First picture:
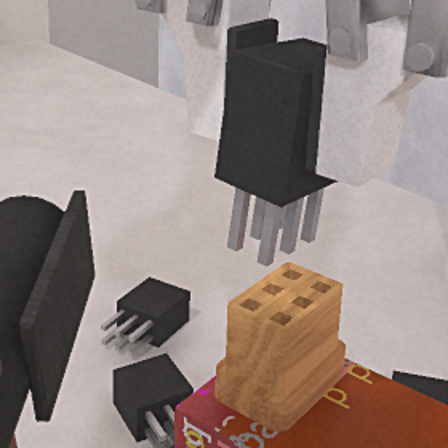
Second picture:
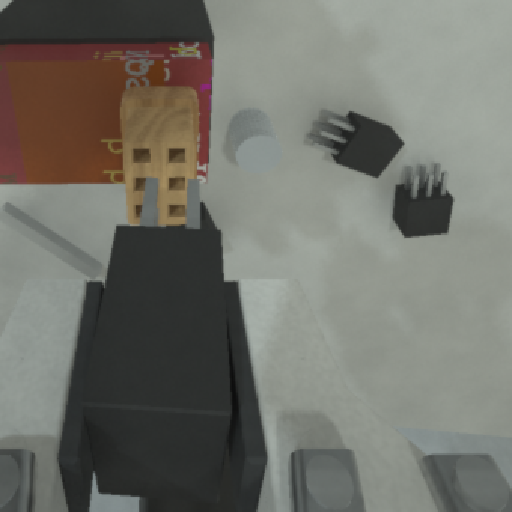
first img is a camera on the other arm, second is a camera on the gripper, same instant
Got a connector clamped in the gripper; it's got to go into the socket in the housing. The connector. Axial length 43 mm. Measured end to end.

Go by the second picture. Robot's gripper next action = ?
Tilt the connector's back end 4° right and 4° closer to the camera, pivoting on its tip. Shift the connector 2.7 mm left and 3.1 mm farther from the camera. Then push it straight in.
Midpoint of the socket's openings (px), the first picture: (286, 293)
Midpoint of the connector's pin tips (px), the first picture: (272, 243)
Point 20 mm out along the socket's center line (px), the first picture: (292, 212)
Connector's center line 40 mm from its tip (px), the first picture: (301, 66)
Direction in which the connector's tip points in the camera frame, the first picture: [-0.15, 0.95, 0.29]
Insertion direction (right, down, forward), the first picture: [-0.05, 0.95, 0.31]
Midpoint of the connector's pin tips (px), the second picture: (172, 212)
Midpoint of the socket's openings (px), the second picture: (159, 185)
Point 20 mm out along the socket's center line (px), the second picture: (159, 249)
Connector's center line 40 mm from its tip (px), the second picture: (158, 435)
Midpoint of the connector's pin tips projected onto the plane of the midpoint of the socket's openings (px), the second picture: (171, 174)
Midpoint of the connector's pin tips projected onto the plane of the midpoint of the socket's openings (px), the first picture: (269, 295)
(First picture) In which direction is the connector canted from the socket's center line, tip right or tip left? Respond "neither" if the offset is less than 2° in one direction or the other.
Left
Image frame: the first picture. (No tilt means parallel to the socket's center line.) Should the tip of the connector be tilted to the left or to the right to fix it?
The tip should be tilted to the right.
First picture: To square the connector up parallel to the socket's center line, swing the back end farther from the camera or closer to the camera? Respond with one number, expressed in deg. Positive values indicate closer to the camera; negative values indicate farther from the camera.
2
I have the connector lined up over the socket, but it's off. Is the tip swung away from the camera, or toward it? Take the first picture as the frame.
Toward the camera.
